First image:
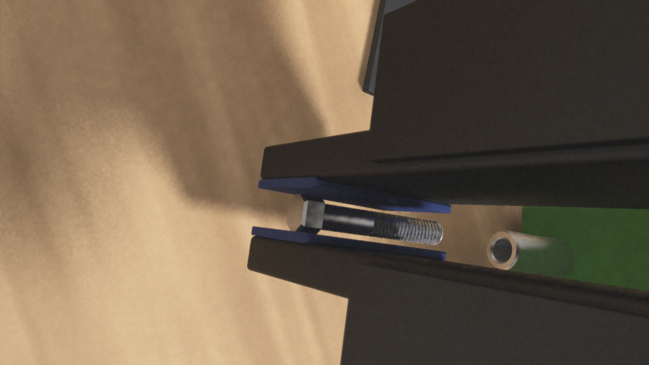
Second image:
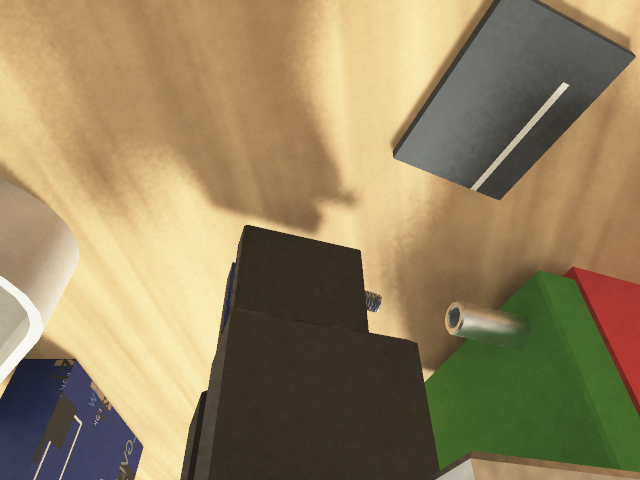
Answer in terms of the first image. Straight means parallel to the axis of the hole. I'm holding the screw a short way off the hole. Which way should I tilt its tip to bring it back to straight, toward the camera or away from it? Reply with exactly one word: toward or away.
away

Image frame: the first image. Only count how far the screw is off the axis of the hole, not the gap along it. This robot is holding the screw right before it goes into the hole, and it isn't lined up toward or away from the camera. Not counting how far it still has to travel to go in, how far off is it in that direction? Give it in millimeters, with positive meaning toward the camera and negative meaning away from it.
+2.1 mm

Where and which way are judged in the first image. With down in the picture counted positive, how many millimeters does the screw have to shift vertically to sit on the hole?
1.2 mm
